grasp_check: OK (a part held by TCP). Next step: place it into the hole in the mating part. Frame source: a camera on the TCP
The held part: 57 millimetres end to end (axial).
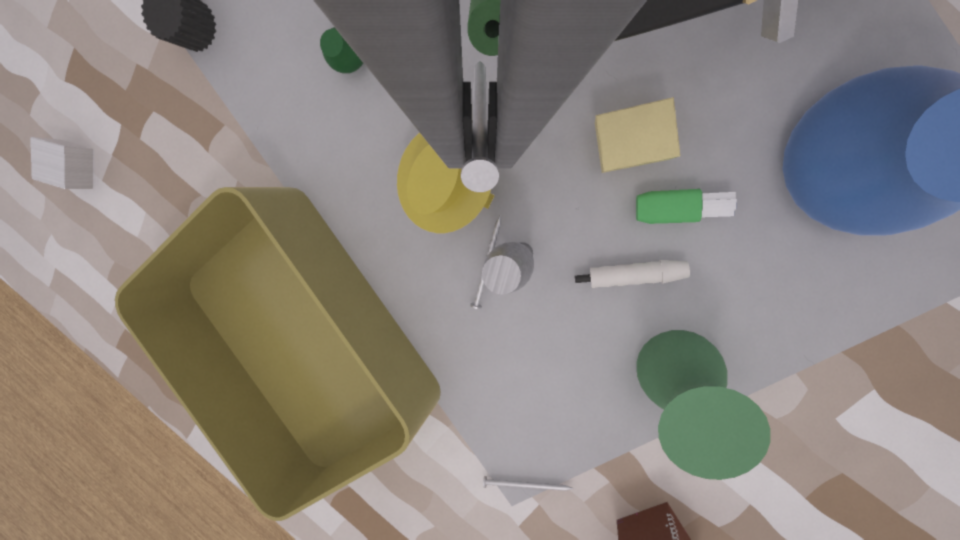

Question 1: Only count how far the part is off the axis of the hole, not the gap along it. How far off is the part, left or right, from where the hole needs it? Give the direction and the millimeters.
3.3 mm left
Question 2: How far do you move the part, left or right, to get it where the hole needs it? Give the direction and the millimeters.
3.3 mm right
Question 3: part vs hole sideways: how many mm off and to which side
3.3 mm, left
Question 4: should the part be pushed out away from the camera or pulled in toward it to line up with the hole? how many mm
pulled in toward the camera, 6.3 mm
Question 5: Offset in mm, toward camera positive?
-6.3 mm
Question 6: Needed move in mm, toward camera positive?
6.3 mm
